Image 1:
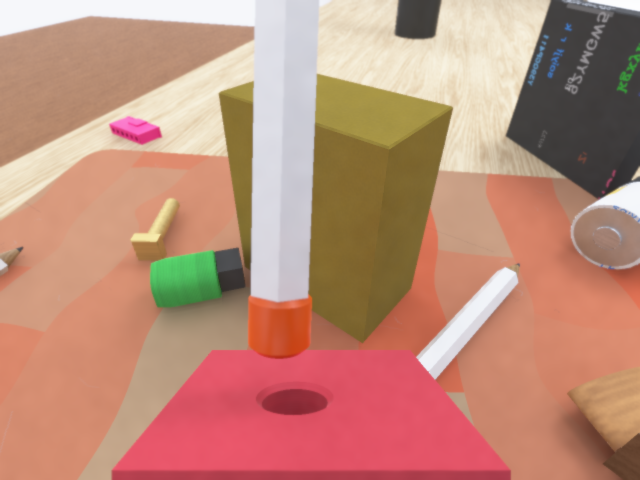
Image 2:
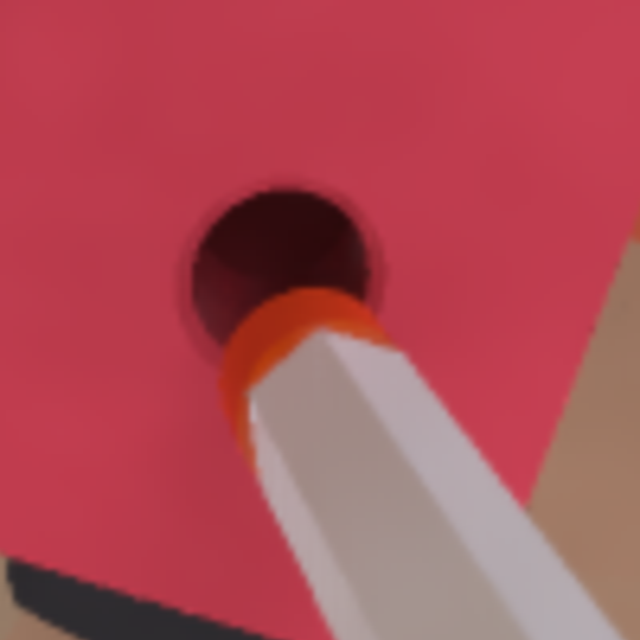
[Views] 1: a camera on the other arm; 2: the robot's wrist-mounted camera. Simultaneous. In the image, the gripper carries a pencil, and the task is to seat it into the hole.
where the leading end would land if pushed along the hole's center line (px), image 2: (298, 329)
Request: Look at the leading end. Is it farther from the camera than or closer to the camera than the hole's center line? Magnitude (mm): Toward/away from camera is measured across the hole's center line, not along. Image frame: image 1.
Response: 1.9 mm closer
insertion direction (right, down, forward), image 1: [0.00, 1.00, 0.02]
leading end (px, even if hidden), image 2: (302, 369)
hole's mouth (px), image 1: (294, 396)
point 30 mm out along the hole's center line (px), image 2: (295, 425)
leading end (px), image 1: (279, 347)
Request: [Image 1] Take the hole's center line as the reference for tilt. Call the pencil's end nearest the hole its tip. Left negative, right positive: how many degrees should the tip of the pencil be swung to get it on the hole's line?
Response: 1.7°
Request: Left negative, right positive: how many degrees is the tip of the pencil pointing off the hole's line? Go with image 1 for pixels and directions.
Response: -1.7°
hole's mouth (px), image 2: (281, 281)
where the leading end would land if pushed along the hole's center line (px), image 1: (279, 402)
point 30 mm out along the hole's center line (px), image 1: (294, 219)
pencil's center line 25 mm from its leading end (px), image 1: (283, 193)
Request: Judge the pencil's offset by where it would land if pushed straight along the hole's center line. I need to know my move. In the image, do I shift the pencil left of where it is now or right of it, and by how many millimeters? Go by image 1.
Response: Right of it, 2.6 mm
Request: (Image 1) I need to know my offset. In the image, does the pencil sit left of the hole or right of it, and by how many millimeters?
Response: Left of it, 2.6 mm
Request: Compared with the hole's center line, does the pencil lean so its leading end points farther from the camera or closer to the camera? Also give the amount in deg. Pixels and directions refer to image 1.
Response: 7.9° farther
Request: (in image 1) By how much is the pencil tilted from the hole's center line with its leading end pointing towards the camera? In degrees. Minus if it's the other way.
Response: -7.9
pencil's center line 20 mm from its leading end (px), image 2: (369, 478)
